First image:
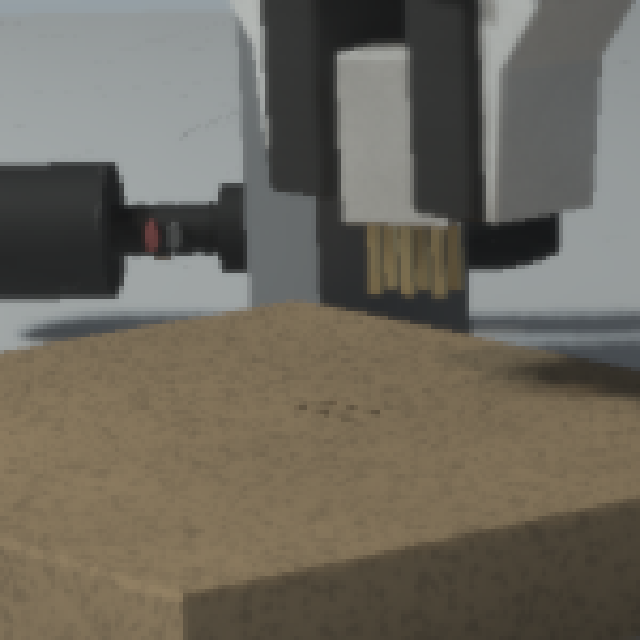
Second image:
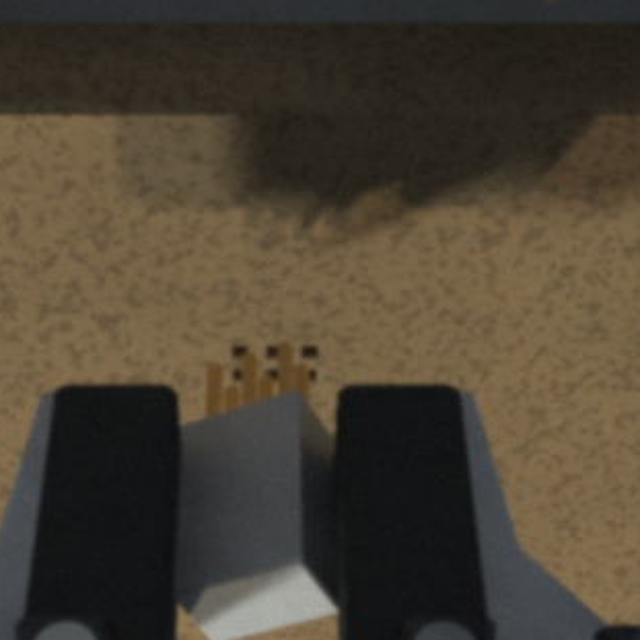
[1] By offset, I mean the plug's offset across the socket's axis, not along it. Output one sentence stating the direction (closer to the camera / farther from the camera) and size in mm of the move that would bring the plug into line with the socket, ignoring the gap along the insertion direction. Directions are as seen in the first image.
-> Move it 8.2 mm closer to the camera.

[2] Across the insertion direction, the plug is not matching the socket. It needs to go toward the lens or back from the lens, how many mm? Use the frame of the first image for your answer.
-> Toward the lens, 8.2 mm.

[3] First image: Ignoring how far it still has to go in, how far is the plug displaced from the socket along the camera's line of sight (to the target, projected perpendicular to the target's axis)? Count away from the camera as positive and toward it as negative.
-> +8.2 mm

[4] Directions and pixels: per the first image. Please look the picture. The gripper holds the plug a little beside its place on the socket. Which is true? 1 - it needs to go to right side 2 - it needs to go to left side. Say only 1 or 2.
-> 2

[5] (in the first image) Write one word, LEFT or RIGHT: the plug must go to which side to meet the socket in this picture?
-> LEFT
